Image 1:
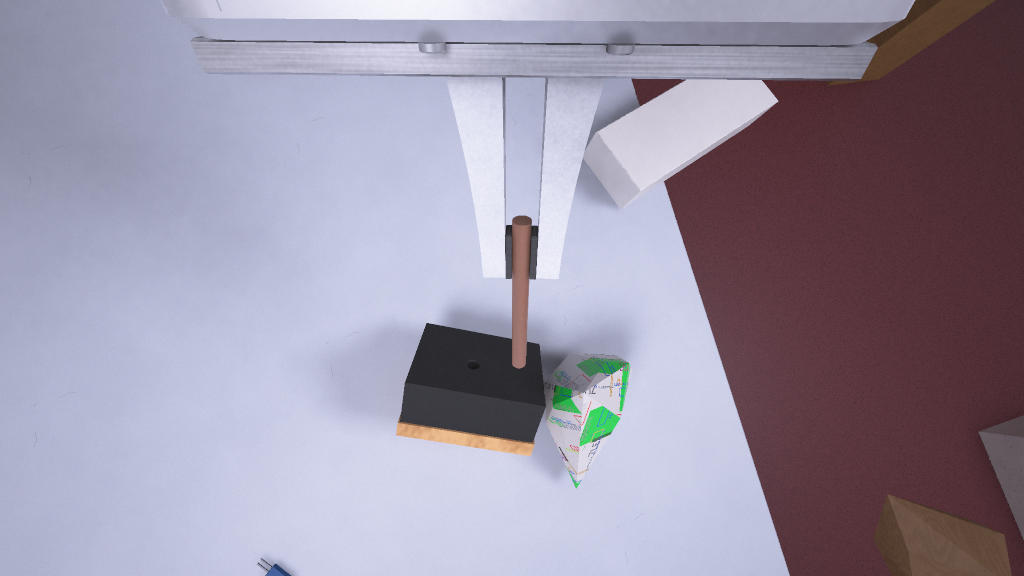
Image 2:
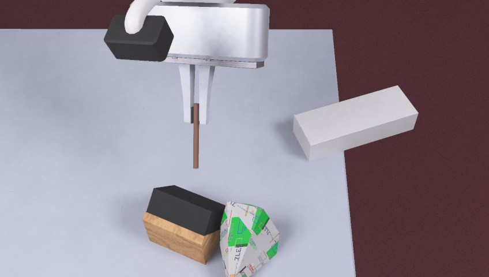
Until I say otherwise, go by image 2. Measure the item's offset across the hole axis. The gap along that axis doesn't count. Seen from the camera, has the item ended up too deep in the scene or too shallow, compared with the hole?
Too shallow
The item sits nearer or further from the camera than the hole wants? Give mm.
Nearer, 43.5 mm.
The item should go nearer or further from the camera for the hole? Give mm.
Further, 43.5 mm.
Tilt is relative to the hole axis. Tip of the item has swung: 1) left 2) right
2
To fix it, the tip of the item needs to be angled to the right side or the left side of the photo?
It needs to be angled to the left side.
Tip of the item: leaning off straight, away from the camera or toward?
Away
